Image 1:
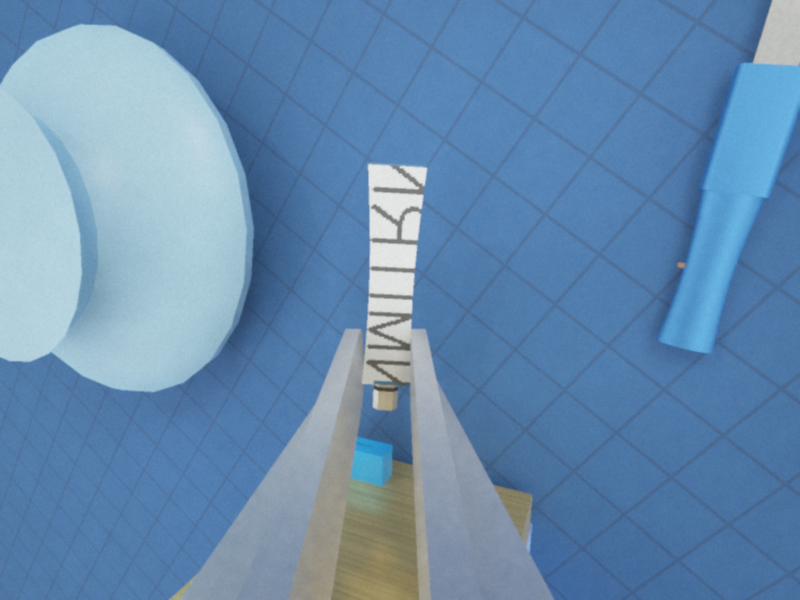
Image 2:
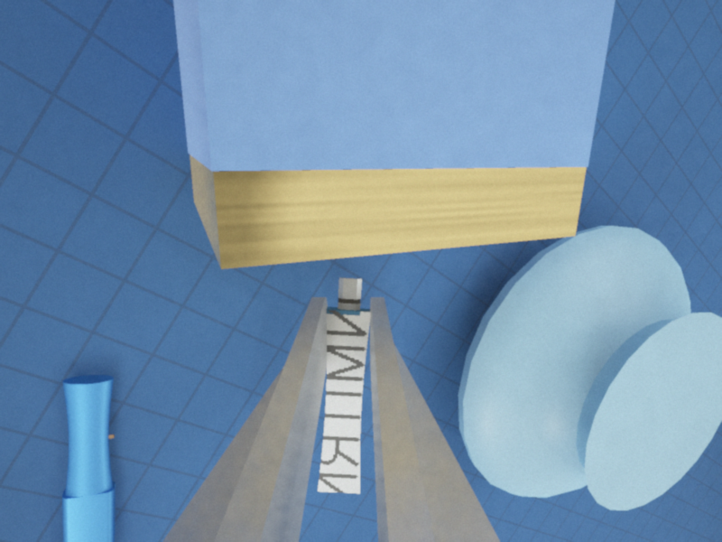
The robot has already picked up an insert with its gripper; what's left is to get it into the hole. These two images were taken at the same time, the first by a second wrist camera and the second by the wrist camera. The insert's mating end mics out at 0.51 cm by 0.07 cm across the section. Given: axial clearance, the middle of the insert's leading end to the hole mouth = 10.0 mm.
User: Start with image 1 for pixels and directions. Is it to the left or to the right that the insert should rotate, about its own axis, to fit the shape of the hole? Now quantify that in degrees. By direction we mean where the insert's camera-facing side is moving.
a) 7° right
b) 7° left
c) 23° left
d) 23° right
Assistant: c
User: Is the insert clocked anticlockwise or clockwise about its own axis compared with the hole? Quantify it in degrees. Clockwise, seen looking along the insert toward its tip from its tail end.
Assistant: Anticlockwise, 23°
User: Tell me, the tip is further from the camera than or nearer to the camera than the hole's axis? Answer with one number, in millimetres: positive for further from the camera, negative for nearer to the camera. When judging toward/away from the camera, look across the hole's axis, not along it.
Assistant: -2.6
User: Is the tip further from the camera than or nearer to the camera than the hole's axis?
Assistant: Nearer
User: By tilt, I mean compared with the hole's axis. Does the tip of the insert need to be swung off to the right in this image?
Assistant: Yes.
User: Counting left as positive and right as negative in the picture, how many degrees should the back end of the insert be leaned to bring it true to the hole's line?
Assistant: 2°
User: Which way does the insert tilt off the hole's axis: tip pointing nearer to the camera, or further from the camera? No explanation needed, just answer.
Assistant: Further
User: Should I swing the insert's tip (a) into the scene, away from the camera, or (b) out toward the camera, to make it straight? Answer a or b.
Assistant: b
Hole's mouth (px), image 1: (366, 445)
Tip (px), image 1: (384, 409)
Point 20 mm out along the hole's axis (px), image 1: (366, 360)
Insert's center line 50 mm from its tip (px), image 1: (397, 166)
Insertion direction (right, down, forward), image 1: [-0.02, 0.98, 0.22]
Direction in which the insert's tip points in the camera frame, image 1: [-0.06, 0.93, 0.37]
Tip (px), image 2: (350, 278)
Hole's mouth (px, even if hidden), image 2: (369, 232)
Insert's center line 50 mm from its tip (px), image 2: (339, 487)
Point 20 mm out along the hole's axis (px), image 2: (367, 316)
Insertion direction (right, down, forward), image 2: [0.02, -0.96, -0.29]
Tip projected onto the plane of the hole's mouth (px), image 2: (350, 234)
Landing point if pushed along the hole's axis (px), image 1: (384, 451)
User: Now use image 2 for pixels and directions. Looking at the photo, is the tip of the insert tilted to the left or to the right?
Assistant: To the right.
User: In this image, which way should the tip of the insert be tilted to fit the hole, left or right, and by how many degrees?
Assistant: Left, 2 degrees
